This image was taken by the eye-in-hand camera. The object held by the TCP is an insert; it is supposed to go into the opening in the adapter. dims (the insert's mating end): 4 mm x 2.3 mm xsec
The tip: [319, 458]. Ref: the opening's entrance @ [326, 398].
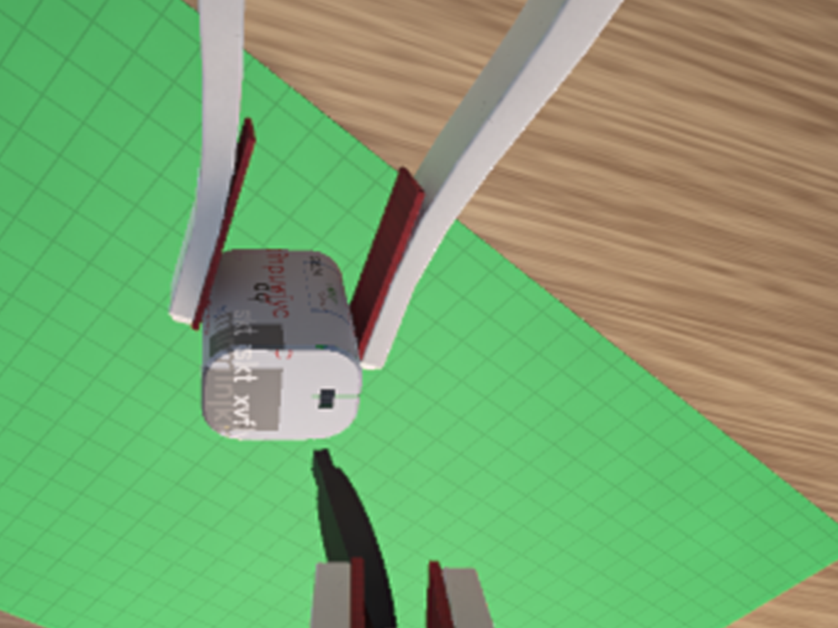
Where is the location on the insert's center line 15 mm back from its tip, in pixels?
[345, 534]
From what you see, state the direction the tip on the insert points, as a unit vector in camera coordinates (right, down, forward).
[-0.25, -0.60, 0.76]
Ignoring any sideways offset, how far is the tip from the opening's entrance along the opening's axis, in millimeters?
15.9 mm
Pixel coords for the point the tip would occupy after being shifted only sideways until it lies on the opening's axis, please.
[337, 466]
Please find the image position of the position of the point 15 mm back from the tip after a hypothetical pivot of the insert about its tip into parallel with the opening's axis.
[329, 535]
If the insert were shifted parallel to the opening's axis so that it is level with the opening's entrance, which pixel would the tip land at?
[310, 390]
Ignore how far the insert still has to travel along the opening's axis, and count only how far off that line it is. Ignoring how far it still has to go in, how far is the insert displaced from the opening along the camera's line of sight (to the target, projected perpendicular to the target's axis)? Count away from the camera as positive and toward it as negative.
-2.3 mm
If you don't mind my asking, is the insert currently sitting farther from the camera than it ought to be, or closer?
closer
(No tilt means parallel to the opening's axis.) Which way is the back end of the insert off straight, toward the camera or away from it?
Away from the camera, by 2°.
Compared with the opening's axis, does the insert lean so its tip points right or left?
left
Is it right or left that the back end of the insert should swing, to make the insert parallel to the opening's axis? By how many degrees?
8° left
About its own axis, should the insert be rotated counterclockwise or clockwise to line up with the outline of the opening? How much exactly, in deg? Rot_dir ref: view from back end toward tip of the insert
Can't tell exactly from this view: somewhere between 8° clockwise and 24° counterclockwise. I'd look again from closer, or from another side.
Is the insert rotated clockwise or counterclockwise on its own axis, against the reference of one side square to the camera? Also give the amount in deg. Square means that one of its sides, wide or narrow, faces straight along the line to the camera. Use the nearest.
Hard to tell from this view: probably between 41° clockwise and 10° clockwise. A closer look or another angle would help.
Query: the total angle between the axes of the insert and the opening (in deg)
8
